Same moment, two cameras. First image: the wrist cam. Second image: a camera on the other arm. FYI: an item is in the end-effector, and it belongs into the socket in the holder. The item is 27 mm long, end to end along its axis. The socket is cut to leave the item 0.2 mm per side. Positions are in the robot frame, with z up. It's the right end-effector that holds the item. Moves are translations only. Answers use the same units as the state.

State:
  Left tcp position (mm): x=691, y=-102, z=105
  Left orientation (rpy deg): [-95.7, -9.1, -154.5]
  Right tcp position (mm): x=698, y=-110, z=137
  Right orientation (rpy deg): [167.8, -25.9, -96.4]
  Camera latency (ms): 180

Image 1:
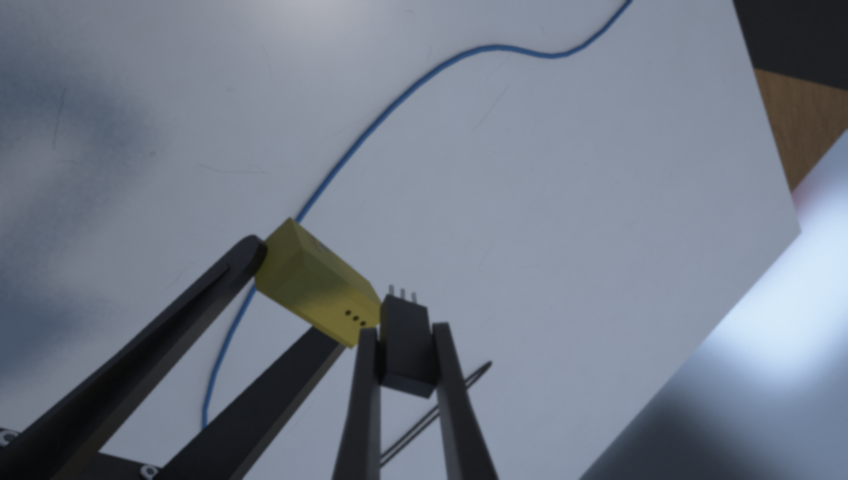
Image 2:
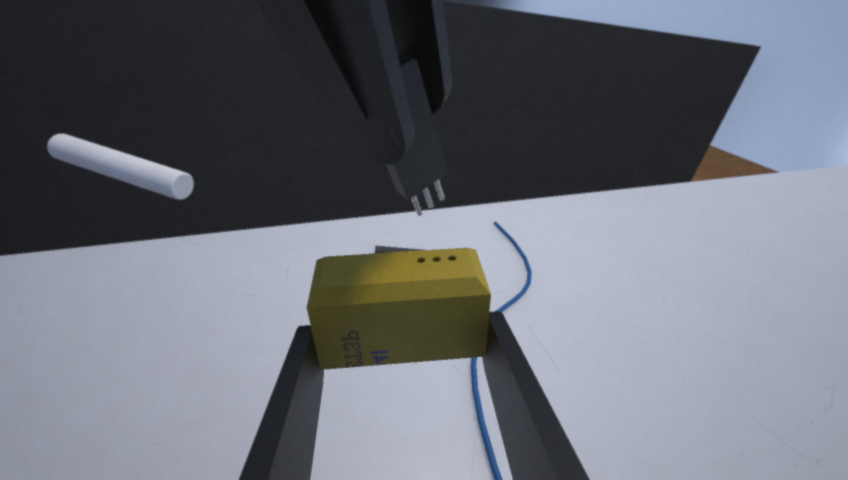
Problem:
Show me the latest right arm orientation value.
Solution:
[167.8, -25.9, -96.4]
